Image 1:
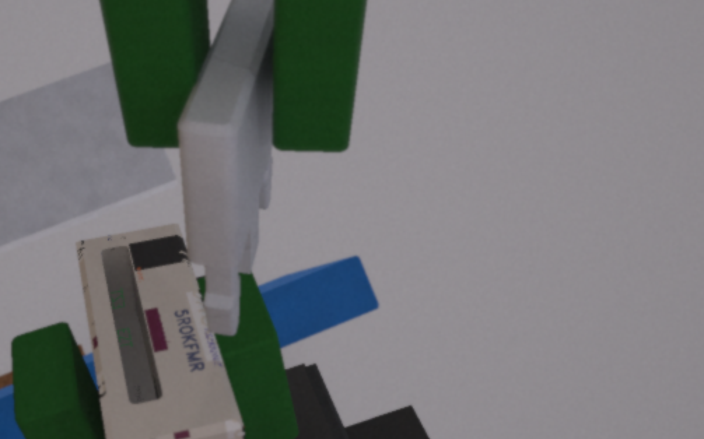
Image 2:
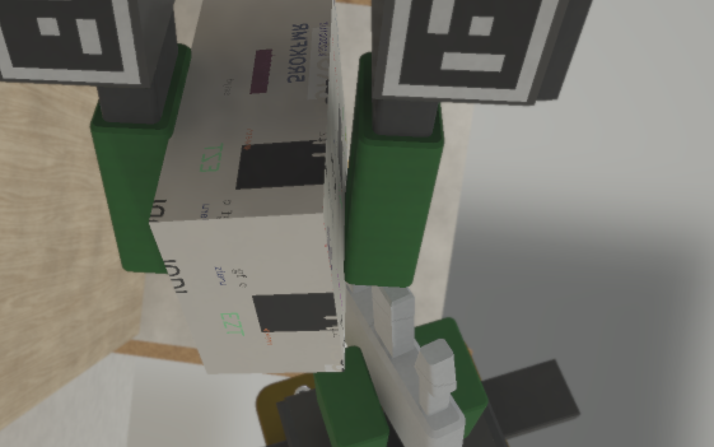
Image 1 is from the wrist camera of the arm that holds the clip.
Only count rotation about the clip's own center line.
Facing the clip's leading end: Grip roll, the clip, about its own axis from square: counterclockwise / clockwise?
counterclockwise

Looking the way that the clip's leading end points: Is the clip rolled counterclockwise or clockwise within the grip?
clockwise

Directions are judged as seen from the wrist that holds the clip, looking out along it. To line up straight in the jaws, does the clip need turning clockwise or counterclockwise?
counterclockwise
